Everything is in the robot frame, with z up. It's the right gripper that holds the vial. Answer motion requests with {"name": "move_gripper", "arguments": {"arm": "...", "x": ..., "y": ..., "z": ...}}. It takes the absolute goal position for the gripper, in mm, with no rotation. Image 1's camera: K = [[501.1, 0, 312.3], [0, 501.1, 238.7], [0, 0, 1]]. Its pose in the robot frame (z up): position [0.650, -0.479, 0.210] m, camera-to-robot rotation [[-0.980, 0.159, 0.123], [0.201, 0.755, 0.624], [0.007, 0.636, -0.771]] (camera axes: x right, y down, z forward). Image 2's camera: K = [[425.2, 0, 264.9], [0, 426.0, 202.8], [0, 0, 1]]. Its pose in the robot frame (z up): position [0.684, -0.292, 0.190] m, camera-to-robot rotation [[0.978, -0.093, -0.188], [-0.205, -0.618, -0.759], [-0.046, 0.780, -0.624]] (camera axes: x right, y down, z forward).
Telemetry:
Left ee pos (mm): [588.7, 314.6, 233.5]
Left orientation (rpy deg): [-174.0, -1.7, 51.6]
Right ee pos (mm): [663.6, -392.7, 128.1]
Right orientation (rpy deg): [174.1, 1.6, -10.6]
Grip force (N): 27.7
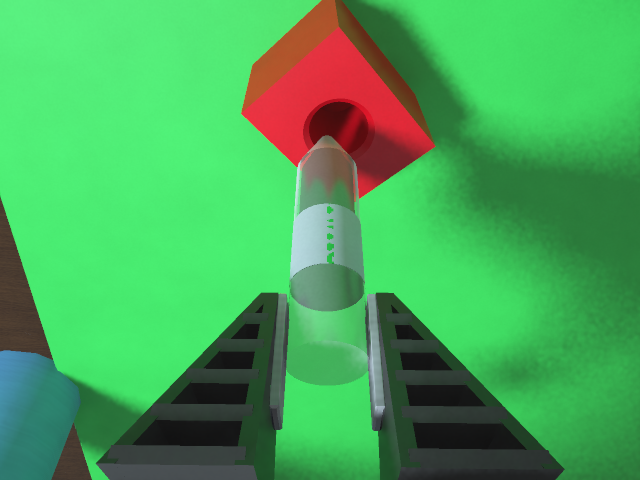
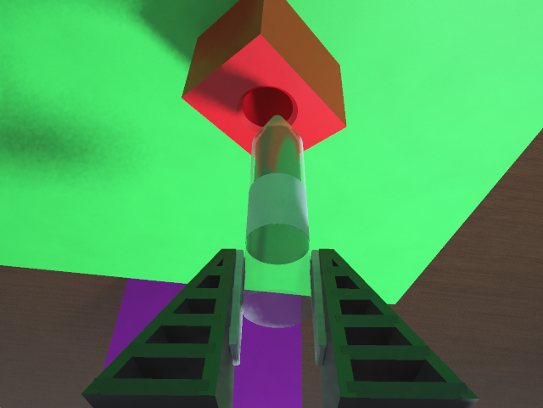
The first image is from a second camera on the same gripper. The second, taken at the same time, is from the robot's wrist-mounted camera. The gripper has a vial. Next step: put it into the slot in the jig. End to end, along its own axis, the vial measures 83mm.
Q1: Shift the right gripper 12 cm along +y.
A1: {"name": "move_gripper", "arguments": {"arm": "right", "x": 663.6, "y": -272.7, "z": 128.1}}
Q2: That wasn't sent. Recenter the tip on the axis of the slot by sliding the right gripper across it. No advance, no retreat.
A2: {"name": "move_gripper", "arguments": {"arm": "right", "x": 659.4, "y": -392.2, "z": 128.1}}
